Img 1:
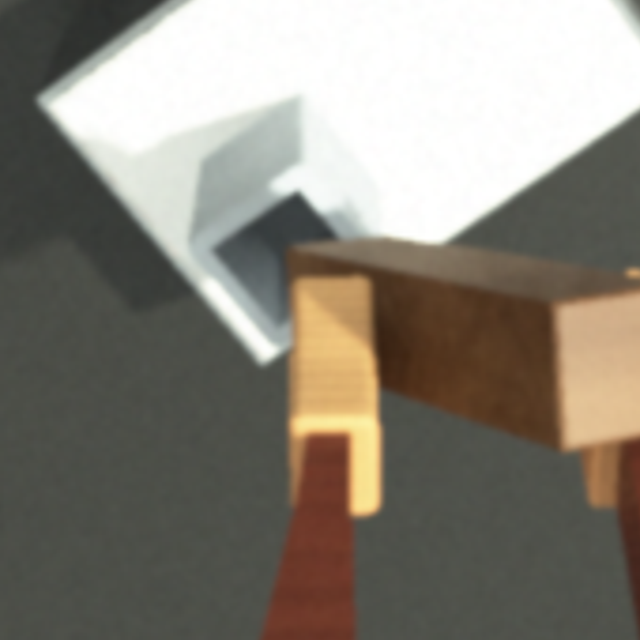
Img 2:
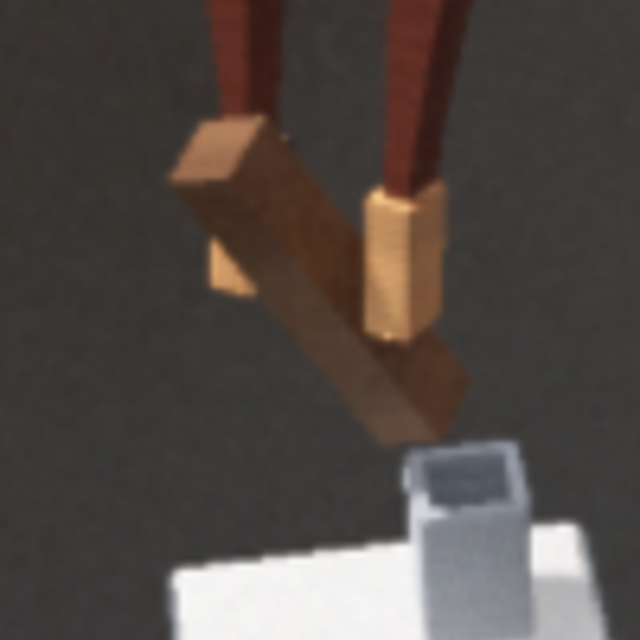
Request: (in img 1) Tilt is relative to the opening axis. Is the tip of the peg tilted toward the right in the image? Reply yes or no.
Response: no

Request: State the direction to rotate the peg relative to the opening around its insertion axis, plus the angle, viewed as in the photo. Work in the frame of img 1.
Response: counterclockwise, 36°

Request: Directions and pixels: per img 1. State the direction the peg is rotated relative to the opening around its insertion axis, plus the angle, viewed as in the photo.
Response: clockwise, 36°

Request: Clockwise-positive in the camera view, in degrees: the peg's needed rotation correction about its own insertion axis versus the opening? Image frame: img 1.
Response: -36°

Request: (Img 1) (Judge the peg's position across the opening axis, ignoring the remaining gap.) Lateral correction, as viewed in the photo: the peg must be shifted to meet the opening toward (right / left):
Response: Left

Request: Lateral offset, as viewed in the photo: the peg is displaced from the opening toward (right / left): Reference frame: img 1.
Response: Right

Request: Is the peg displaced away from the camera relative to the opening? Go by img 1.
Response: No

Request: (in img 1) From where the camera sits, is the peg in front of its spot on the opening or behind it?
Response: in front

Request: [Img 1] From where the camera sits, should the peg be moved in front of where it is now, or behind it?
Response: behind

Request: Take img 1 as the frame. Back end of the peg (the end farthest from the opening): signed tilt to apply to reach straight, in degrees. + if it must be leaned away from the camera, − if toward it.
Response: 20°
